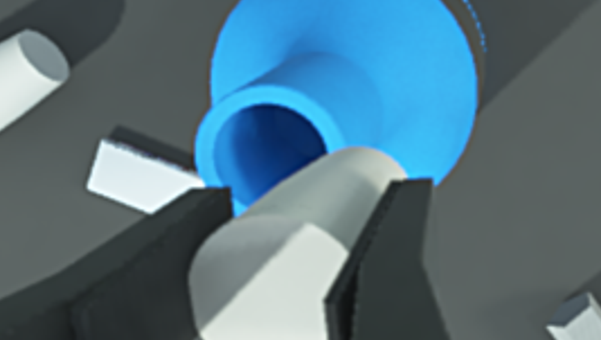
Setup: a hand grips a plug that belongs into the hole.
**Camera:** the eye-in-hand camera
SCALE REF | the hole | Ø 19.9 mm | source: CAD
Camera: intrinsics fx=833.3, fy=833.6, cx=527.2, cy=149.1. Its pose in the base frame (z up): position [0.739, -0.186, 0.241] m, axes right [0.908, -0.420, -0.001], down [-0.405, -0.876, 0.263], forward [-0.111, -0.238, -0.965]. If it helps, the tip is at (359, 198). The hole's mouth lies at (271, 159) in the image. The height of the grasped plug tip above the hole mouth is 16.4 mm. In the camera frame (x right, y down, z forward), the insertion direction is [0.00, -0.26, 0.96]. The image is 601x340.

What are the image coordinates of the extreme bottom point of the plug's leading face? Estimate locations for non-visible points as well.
(362, 249)

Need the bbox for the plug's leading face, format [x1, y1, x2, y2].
[306, 146, 413, 249]

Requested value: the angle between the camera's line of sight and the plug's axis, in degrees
24 degrees

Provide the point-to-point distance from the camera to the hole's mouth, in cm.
14.8 cm

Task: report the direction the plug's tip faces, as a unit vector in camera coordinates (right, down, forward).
[0.06, -0.26, 0.96]

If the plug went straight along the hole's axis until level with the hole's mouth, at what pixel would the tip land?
(378, 168)

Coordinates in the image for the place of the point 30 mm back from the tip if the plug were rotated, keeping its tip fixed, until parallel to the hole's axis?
(309, 280)

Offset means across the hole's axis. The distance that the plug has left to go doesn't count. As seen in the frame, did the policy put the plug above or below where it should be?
Below

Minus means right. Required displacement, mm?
18.2 mm

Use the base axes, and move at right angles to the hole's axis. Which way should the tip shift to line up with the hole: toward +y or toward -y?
+y

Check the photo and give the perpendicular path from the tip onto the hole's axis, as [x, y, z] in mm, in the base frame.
[-15.9, 9.0, 0.0]

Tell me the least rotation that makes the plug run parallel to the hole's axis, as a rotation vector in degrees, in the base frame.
[1, 3, 0]

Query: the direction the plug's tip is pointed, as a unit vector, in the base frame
[0.06, -0.02, -1.00]

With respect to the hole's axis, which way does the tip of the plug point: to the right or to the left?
right

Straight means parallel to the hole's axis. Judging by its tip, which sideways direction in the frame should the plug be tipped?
Left
